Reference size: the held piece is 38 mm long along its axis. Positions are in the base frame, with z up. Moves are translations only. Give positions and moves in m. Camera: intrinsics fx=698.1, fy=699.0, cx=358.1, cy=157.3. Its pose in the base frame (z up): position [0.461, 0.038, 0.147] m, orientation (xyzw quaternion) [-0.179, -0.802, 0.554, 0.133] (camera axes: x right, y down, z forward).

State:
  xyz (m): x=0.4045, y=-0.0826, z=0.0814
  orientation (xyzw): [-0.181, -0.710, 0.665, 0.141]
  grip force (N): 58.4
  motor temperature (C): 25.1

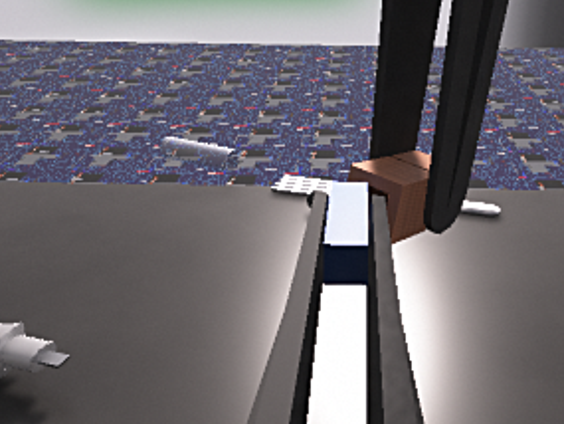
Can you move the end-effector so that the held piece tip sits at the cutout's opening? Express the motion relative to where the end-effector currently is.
x=-0.0058, y=-0.0004, z=-0.0028
